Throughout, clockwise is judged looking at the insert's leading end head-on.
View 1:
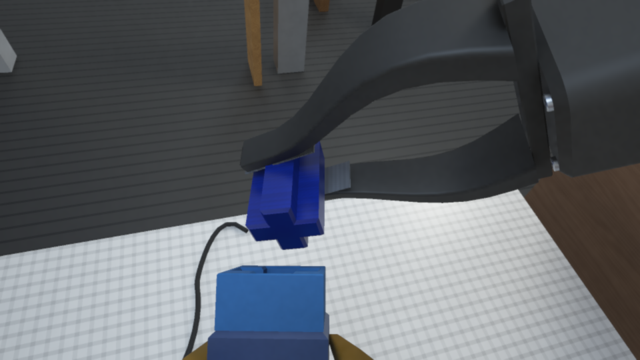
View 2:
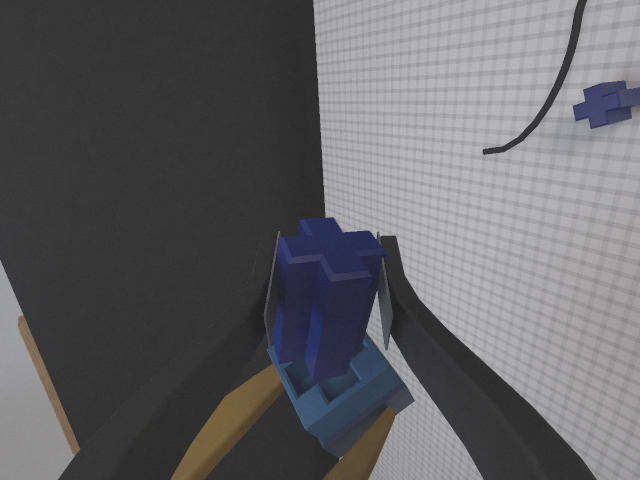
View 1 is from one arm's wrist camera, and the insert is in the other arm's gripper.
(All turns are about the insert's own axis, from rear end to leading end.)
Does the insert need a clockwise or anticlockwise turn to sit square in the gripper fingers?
Anticlockwise
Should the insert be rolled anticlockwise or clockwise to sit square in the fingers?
Anticlockwise
